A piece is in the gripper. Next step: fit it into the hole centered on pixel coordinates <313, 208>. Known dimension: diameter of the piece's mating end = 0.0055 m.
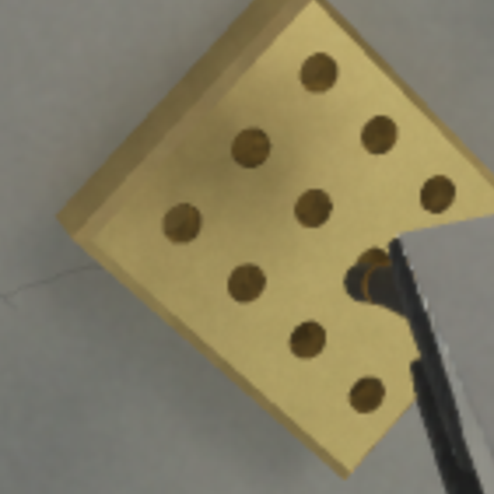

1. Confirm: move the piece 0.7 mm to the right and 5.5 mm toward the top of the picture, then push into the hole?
Not yet. Swing the piece's tail end 18° to the left and 11° toward the bottom of the picture, pivoting on its tip. Then make that move, and push it straight in.

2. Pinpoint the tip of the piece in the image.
(356, 281)

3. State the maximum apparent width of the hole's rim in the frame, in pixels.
41

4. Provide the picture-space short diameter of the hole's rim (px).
36

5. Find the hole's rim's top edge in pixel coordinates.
(313, 188)

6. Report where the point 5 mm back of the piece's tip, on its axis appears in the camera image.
(381, 285)

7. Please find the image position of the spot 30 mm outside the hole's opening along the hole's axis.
(405, 275)

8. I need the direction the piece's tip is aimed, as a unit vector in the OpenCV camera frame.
[-0.56, 0.07, 0.83]

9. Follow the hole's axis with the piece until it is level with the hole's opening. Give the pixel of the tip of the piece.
(308, 243)
